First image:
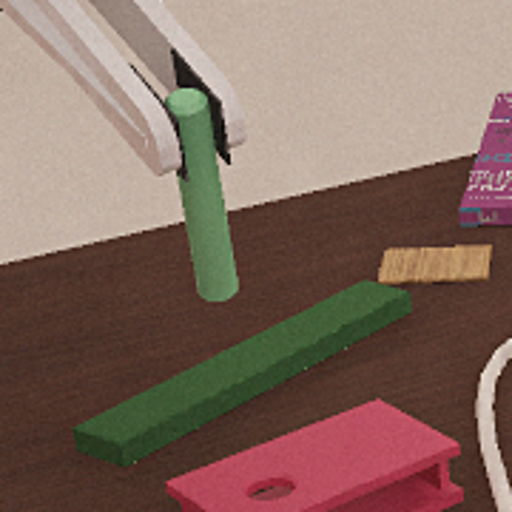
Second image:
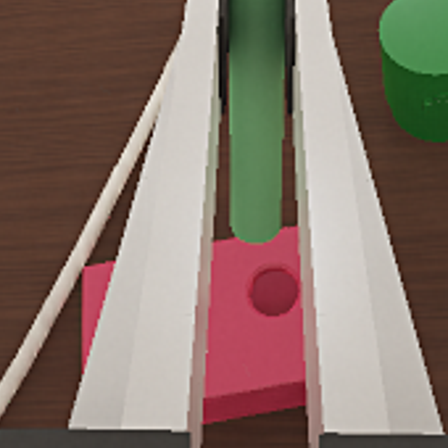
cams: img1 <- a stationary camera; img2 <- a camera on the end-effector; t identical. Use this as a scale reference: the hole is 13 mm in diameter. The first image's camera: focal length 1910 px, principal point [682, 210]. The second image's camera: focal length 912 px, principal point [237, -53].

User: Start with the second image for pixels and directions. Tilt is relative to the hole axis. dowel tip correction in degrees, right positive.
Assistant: 14
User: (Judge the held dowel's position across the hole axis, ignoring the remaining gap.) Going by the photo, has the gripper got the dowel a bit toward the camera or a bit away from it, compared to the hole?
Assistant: A bit toward the camera, 10.7 mm.
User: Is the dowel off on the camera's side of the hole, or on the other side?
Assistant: the camera's side
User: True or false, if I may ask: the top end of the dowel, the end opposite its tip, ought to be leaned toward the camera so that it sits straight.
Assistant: True
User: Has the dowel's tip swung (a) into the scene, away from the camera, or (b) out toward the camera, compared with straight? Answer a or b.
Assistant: b
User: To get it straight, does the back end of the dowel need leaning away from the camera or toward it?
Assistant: Toward the camera
